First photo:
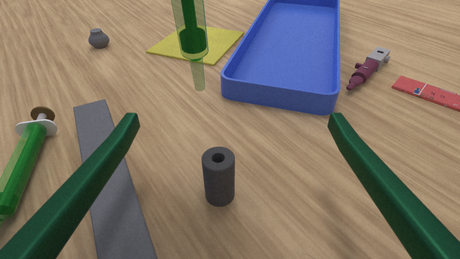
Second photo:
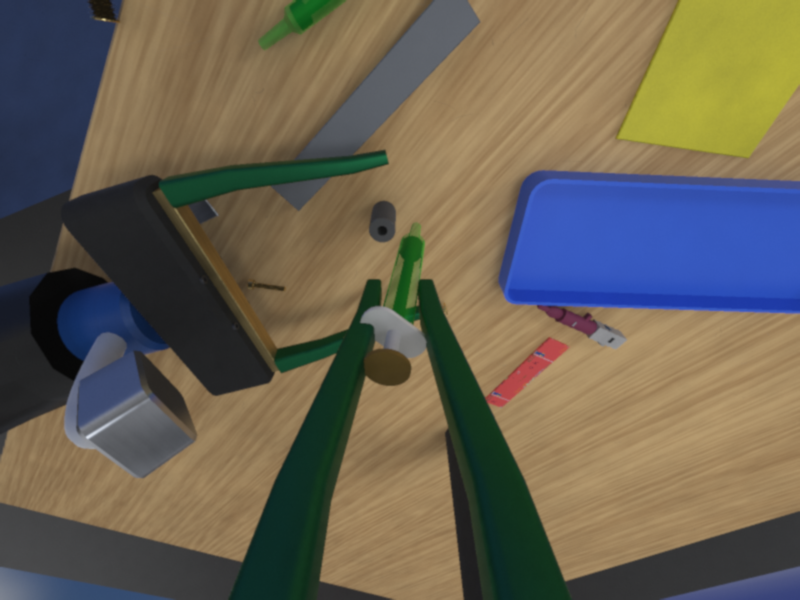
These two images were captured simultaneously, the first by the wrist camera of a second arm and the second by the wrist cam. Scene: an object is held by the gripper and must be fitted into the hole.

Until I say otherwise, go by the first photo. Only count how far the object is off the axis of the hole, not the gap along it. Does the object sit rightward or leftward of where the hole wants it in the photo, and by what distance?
Leftward, 6 mm

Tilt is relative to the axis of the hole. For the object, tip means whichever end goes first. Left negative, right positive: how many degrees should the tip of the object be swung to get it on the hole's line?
-2°

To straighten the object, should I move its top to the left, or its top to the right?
Top to the right

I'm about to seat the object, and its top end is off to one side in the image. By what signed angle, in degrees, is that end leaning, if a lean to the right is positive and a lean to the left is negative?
-2°

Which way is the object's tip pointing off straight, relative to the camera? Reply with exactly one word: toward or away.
away

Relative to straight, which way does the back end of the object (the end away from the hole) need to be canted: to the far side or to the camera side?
Far side

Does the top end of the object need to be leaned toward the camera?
No

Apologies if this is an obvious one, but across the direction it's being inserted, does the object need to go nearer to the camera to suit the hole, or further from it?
nearer

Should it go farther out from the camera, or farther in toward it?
Farther in toward the camera, 23 mm.
